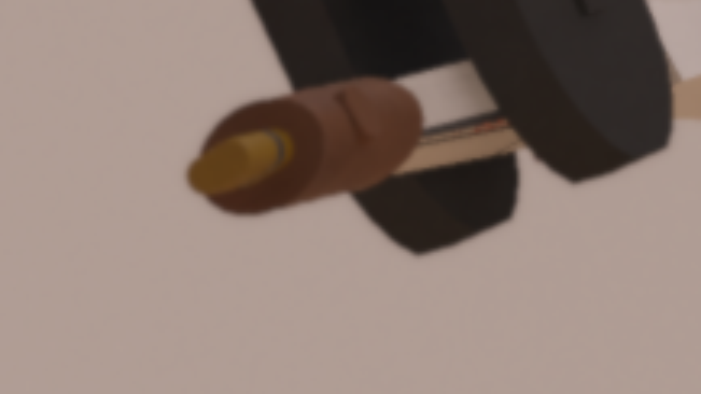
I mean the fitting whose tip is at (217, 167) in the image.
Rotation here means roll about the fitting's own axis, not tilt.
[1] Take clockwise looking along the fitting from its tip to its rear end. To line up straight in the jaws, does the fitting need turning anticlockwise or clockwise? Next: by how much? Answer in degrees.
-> Clockwise, 5°
